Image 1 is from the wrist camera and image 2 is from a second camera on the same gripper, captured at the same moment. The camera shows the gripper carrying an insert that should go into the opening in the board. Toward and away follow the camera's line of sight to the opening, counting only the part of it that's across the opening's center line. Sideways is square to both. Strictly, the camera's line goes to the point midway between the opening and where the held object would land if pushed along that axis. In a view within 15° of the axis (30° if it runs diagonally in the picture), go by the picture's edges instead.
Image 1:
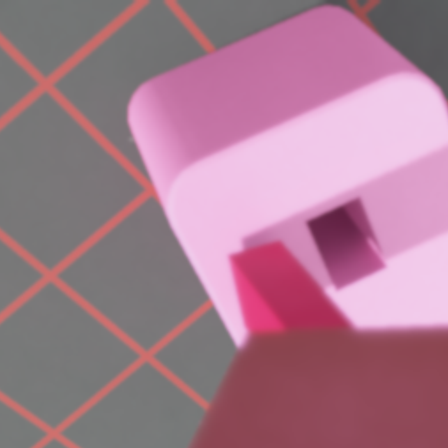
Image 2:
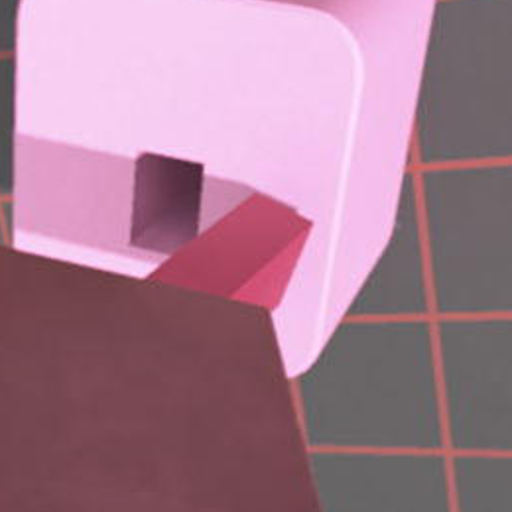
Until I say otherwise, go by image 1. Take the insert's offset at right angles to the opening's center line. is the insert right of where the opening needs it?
no

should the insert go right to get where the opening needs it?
yes

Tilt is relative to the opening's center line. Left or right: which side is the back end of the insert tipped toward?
Right

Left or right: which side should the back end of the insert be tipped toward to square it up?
Left

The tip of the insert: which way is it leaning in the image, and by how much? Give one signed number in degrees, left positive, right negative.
5°

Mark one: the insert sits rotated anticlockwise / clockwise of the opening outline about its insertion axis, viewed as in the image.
clockwise

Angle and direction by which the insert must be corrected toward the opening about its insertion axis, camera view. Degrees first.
13° counterclockwise
